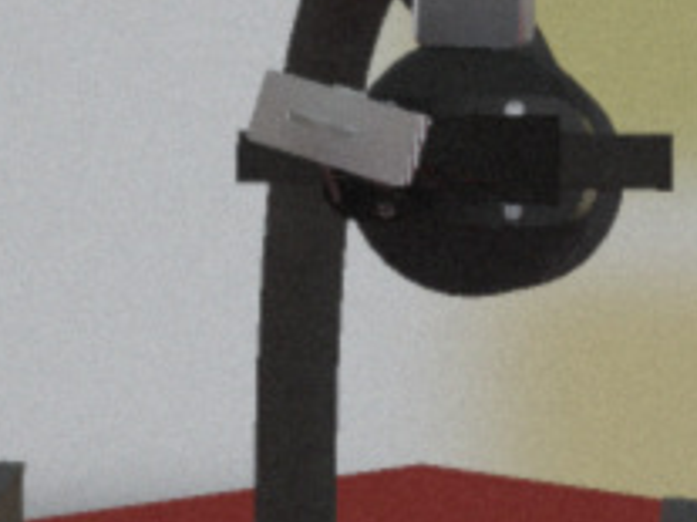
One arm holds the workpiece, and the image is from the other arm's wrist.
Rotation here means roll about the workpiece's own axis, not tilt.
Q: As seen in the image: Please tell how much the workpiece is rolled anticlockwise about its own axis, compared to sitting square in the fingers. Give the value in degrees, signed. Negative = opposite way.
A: -17

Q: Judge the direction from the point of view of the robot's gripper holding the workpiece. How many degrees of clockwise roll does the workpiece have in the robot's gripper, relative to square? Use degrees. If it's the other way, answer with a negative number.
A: -17

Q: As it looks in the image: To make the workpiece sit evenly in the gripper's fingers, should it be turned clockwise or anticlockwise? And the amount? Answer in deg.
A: anticlockwise, 17°
